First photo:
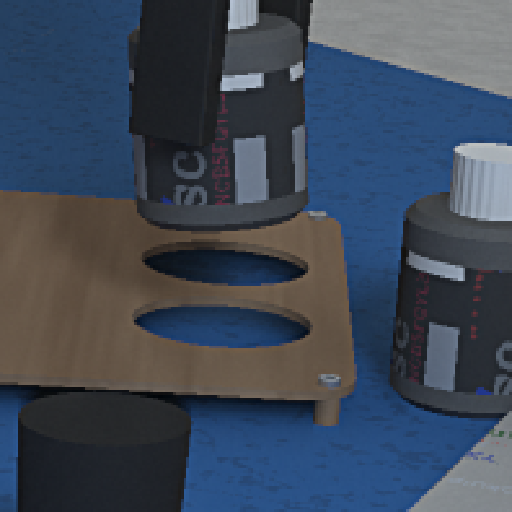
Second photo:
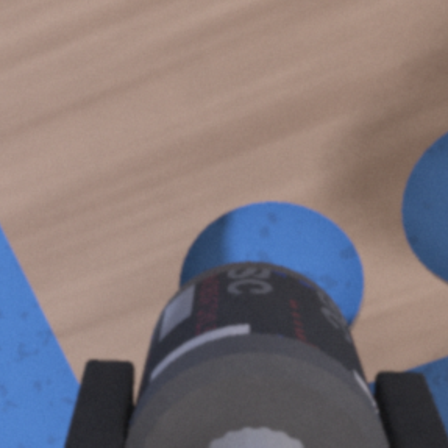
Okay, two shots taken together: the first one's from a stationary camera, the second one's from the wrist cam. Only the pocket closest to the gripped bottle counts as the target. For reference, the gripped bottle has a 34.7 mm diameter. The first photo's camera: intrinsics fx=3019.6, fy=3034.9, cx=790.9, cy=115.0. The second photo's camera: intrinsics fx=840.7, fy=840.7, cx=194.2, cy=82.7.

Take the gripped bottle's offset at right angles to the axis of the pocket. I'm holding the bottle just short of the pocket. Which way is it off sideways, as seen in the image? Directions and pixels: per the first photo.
Left.
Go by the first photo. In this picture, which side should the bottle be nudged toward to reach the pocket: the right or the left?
It should be nudged toward the right.
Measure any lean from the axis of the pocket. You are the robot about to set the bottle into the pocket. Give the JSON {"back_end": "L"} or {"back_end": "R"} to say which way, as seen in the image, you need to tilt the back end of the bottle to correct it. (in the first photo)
{"back_end": "R"}
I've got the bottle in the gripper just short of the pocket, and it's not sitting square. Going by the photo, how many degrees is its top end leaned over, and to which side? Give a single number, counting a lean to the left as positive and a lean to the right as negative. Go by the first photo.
7°
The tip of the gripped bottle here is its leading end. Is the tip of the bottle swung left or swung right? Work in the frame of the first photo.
It's swung right.
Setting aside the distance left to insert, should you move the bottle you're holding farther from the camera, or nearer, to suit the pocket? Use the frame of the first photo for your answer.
Farther
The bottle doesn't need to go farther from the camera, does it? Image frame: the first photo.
Yes, it does.
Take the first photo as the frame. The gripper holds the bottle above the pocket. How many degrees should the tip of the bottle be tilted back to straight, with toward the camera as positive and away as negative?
-2°
